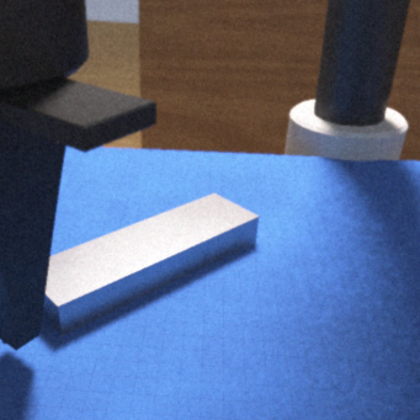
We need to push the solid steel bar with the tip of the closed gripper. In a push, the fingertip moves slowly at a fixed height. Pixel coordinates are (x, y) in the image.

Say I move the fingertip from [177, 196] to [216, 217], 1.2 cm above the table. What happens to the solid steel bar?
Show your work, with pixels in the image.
In the image, it goes mostly right.
The center of mass is at [149, 253]. Projected to the push's height, it's at [149, 247].
The push's line passes above the center of mass.
Pushing right, above the center of mass, turns it clockwise.
Answer: It slides, and turns clockwise by about 20° (seen from above).
